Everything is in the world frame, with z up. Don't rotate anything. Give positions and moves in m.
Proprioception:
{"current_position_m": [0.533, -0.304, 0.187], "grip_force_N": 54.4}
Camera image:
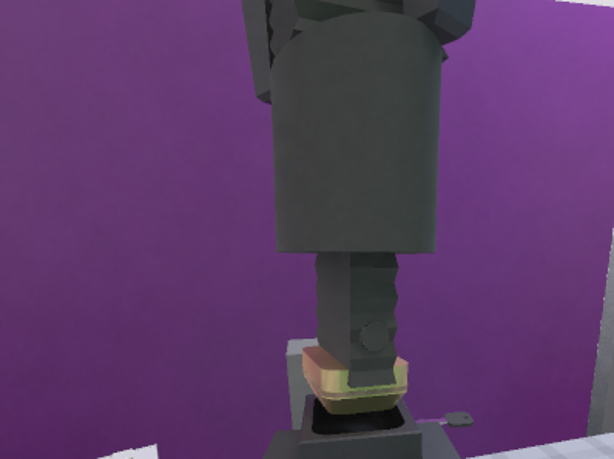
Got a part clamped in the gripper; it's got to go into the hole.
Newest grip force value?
54.4 N
